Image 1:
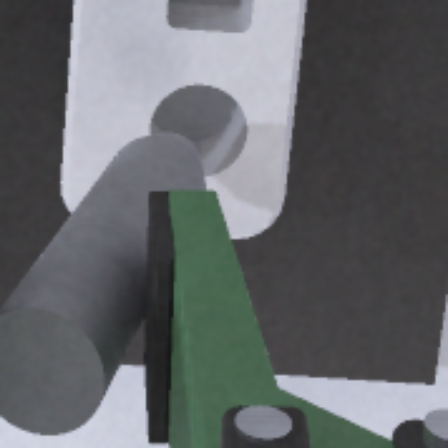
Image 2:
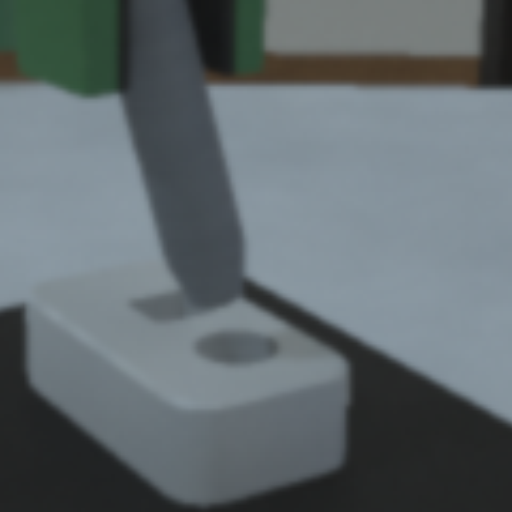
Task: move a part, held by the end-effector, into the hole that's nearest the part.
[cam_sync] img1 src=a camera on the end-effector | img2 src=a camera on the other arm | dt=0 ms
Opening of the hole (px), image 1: (198, 131)
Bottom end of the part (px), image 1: (170, 162)
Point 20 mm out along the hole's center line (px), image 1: (207, 180)
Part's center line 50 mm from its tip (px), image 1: (76, 311)
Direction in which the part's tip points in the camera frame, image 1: [0.26, -0.18, 0.95]
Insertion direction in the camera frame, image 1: [-0.01, -0.21, 0.98]
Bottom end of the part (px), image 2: (216, 294)
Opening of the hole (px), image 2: (236, 347)
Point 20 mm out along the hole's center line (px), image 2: (238, 243)
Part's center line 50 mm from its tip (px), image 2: (149, 36)
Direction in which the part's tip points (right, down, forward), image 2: [0.22, 0.85, 0.47]
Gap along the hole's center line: 11.6 mm
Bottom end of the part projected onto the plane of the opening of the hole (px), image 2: (216, 354)
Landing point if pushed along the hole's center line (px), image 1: (166, 135)
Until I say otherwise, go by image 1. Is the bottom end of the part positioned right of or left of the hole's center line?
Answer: Left
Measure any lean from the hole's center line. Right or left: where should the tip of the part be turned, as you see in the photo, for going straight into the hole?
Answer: left
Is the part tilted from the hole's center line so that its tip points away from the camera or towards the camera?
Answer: Away
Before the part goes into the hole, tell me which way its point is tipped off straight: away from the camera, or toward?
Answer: Away
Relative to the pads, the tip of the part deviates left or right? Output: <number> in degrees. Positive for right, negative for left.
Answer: 15
